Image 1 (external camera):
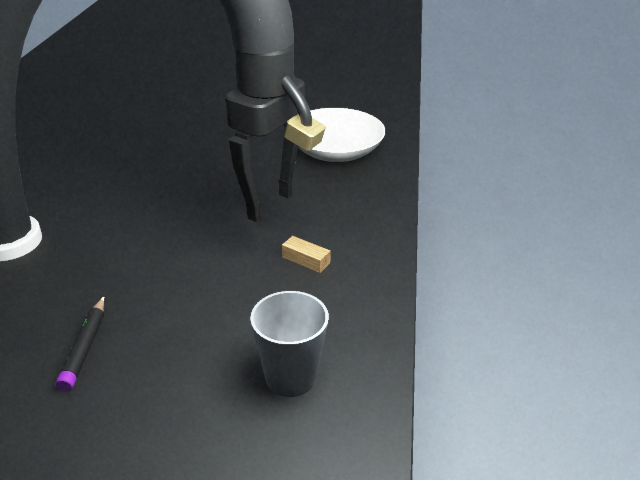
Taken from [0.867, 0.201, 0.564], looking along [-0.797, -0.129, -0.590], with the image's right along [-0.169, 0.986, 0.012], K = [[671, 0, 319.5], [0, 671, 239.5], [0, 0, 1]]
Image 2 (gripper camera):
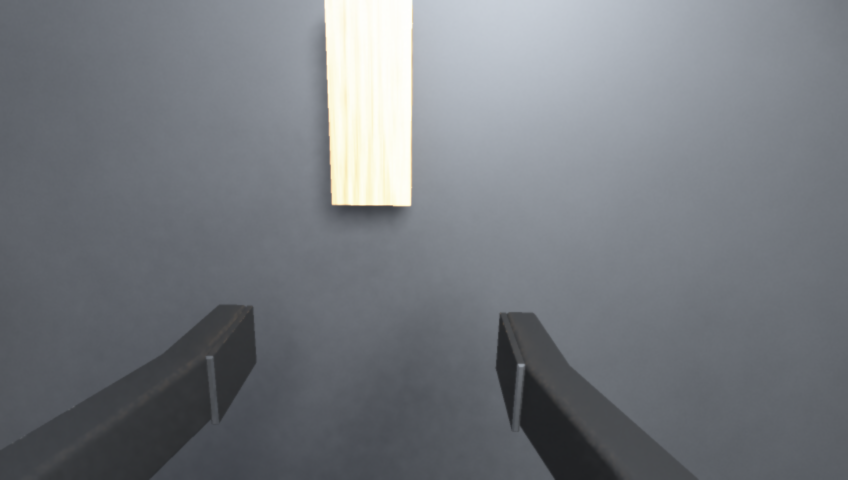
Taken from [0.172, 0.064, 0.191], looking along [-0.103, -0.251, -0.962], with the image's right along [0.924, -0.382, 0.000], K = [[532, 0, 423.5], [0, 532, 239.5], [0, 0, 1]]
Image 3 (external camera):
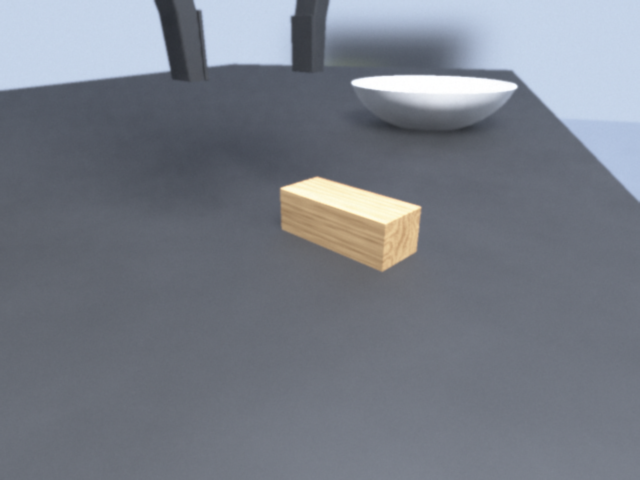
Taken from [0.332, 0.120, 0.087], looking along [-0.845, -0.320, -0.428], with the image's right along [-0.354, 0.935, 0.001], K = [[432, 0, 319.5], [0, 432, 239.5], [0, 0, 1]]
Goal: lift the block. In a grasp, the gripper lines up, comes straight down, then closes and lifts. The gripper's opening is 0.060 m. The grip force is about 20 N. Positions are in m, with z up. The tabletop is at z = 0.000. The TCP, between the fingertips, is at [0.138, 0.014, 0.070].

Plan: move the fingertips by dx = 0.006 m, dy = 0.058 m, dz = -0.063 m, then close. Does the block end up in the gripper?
Yes

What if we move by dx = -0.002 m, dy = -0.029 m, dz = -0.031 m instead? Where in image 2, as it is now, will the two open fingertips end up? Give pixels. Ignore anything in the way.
[321, 370] and [510, 374]

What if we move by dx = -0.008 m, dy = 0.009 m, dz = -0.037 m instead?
[256, 266] and [448, 271]

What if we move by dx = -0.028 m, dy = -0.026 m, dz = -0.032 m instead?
[245, 390] and [431, 395]
